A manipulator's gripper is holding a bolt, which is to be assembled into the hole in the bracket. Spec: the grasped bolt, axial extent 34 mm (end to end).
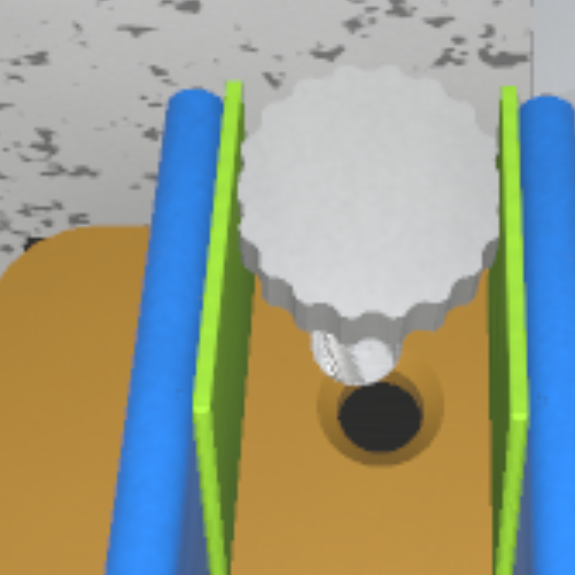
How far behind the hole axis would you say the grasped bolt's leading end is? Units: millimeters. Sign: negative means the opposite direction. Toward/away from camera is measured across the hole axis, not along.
-2.5

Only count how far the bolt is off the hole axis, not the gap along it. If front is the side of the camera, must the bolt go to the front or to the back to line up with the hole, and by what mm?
To the back, 2.5 mm.

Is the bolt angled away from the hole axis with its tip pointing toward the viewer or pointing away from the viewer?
away
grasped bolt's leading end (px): [357, 342]
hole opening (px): [380, 403]
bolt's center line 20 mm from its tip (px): [364, 259]
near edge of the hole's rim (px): [380, 447]
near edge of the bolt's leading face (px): [356, 386]
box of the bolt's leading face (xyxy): [312, 299, 401, 386]
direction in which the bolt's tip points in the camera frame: [-0.04, 0.49, 0.87]
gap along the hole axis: 24.0 mm
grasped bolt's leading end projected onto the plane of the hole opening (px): [357, 429]
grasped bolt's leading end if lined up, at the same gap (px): [383, 314]
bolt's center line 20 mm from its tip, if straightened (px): [357, 251]
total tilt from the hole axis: 2°
